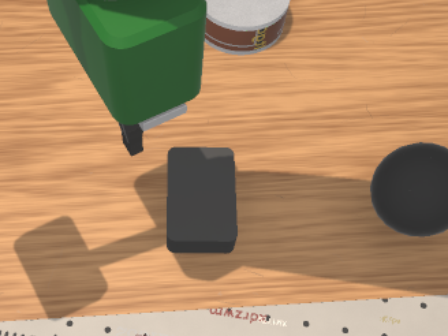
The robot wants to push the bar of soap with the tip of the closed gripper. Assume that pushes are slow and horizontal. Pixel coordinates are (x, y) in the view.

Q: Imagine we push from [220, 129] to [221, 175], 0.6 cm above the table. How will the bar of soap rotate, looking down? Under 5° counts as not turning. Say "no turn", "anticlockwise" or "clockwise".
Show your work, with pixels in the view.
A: In the view, it goes mostly down.
The center of mass is at [200, 199].
The push's line passes right of the center of mass.
Pushing down, right of the center of mass, turns it clockwise.
Answer: clockwise
